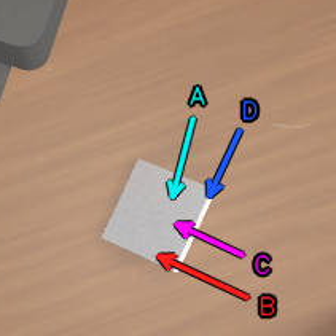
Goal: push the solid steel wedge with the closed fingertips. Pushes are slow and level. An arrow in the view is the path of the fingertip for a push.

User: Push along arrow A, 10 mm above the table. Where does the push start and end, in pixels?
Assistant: From [193, 118] to [172, 196]

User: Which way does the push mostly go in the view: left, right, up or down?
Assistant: down

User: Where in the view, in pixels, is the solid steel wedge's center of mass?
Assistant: [166, 219]

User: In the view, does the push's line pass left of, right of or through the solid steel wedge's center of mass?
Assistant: Through it

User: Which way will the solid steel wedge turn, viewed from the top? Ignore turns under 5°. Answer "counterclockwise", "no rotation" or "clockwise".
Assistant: no rotation
